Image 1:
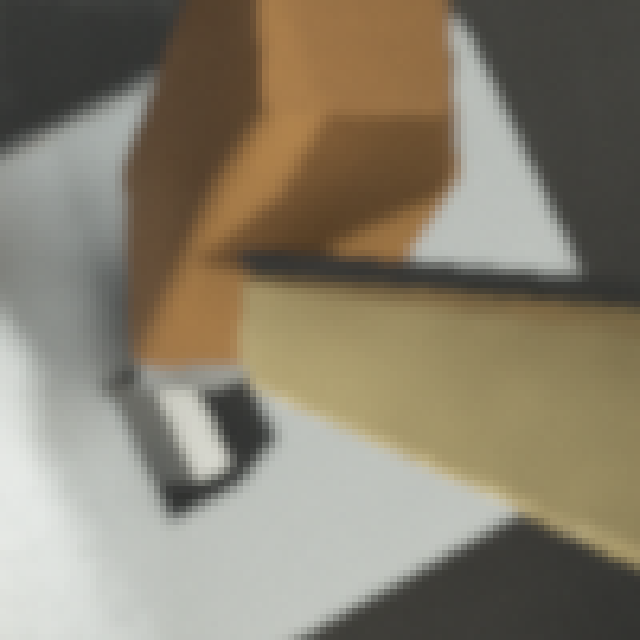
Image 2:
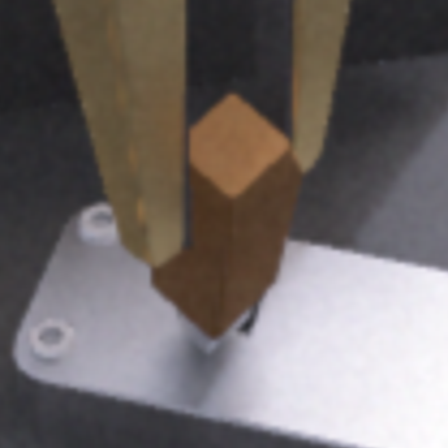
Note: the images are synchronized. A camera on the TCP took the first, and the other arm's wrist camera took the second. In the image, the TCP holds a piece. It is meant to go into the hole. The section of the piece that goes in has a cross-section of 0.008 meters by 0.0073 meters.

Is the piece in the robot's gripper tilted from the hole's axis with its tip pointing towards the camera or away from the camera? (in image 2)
Away
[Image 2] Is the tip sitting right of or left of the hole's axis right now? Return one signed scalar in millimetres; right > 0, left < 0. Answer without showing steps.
-2.7
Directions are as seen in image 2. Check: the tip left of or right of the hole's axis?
Left
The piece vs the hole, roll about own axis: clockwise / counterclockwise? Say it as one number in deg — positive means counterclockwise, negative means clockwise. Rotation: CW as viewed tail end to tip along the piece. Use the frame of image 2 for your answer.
-28
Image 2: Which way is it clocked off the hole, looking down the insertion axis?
Clockwise
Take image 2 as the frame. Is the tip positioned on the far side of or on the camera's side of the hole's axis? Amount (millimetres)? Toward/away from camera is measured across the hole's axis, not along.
4.8 mm to the camera's side
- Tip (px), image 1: (200, 321)
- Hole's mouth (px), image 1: (196, 421)
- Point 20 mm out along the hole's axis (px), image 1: (345, 401)
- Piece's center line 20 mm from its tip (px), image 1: (255, 212)
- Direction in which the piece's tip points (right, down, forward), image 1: [-0.05, 0.25, 0.97]
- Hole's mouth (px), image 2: (229, 305)
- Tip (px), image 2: (209, 317)
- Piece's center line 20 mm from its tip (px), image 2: (217, 255)
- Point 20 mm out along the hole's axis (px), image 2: (232, 201)
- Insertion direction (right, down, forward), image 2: [-0.02, 0.59, 0.81]
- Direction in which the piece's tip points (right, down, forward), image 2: [-0.07, 0.31, 0.95]
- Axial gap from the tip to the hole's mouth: 3.3 mm
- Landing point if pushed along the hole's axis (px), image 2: (208, 333)
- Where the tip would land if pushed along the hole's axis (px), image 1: (177, 326)
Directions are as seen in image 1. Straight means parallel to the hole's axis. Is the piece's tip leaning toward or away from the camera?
It's leaning away from the camera.
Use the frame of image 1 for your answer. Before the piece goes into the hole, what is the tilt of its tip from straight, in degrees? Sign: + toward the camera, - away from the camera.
-12°
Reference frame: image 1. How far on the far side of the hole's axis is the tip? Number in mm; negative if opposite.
-0.2
